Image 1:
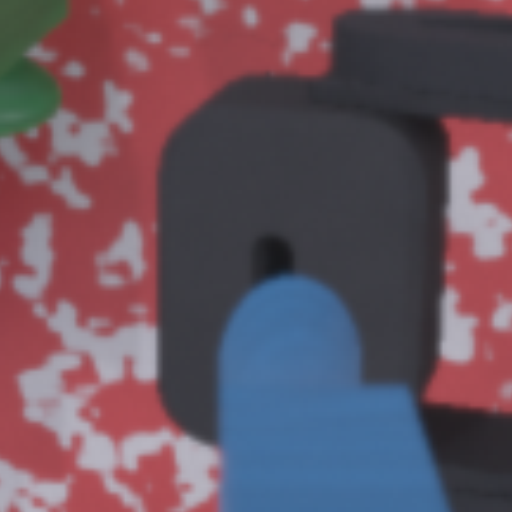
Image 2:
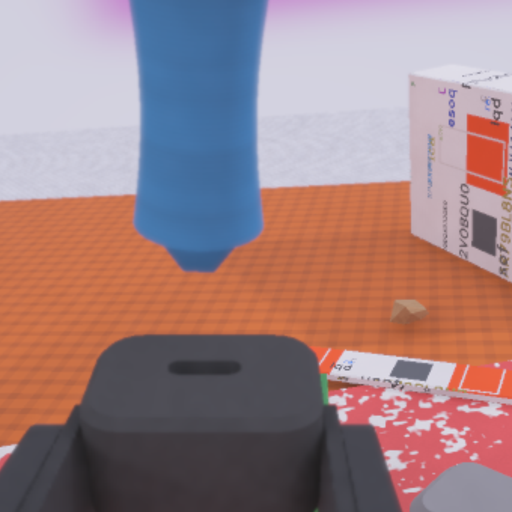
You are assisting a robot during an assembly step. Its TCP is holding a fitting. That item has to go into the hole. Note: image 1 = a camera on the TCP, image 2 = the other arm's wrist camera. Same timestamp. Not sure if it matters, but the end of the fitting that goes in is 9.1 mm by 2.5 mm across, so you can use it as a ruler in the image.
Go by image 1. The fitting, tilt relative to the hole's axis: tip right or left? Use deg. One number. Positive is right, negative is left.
-14

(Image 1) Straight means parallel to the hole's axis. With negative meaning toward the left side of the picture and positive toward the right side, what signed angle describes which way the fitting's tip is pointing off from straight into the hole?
-14°

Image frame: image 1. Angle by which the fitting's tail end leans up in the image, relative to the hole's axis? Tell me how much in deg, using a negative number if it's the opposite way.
3

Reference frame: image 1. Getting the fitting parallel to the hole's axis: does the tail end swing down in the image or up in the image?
down

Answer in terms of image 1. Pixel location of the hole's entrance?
[271, 291]

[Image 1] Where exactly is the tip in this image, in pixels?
[287, 348]

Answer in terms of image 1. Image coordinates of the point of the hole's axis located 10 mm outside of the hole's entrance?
[246, 323]

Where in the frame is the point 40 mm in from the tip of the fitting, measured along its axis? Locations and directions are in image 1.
[311, 498]

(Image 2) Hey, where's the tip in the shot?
[198, 269]

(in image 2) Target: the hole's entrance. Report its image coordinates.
[204, 367]

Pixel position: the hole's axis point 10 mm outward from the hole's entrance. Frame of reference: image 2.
[201, 302]

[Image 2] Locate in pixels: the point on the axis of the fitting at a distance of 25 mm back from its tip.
[198, 70]

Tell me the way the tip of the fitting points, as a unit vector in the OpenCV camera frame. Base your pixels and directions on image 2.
[-0.06, 0.74, 0.67]

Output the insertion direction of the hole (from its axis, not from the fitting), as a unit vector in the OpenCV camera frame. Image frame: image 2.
[0.00, 0.88, 0.48]

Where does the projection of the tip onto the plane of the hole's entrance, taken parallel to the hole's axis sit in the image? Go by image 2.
[204, 386]

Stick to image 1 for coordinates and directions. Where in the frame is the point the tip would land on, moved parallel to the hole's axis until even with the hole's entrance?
[326, 292]

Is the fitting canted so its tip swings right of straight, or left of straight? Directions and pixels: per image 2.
Left

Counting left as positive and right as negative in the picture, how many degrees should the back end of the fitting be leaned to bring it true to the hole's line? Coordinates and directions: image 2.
2°
